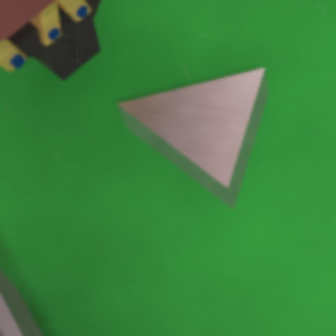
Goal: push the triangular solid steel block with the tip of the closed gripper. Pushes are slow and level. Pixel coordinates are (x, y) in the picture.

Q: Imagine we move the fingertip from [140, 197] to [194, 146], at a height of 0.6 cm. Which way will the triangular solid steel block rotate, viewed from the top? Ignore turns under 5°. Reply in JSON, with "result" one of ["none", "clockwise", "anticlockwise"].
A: {"result": "none"}
